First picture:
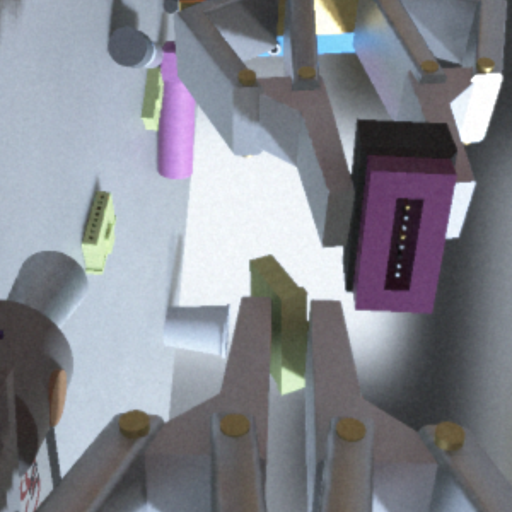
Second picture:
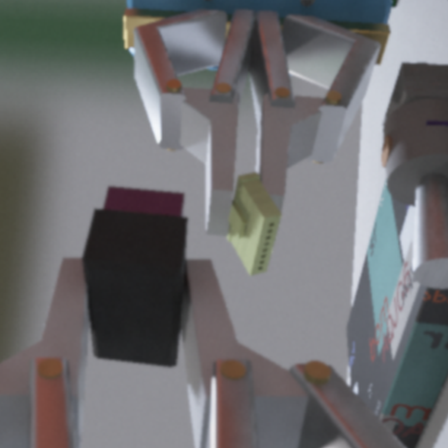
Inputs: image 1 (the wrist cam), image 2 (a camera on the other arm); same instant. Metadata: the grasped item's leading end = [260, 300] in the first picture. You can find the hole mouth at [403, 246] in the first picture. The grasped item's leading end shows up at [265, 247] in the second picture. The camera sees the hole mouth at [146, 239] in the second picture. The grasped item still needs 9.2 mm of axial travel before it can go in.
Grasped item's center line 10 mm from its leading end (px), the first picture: [281, 328]
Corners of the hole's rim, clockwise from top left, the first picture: [396, 197], [424, 199], [409, 291], [383, 290]
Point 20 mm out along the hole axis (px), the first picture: [415, 302]
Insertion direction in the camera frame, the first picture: [0.00, -0.52, 0.86]
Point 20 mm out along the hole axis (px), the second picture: [156, 182]
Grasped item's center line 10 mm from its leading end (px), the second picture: [249, 220]
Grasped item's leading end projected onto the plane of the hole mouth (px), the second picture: [265, 275]
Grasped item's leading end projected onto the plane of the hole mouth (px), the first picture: [262, 275]
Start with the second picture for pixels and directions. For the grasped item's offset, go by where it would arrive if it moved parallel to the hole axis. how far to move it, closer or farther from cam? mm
closer, 9.3 mm
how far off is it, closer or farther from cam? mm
farther, 9.3 mm
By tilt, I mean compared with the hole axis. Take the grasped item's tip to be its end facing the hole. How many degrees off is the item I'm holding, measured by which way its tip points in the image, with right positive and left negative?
27°
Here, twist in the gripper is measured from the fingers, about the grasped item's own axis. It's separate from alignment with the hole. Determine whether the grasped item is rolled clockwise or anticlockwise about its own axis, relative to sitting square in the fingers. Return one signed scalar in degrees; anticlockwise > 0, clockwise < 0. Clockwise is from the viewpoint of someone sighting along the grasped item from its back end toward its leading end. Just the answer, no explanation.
3
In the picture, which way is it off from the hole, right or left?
right
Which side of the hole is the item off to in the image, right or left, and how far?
Right, 30.3 mm
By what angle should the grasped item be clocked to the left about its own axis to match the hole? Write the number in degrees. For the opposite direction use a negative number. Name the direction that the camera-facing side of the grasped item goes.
3
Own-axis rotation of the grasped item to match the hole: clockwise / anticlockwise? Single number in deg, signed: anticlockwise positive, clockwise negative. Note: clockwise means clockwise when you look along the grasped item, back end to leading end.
-3
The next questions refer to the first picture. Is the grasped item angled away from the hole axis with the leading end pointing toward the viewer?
Yes
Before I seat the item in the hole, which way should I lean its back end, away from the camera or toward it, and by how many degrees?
Toward the camera, by 4 degrees.
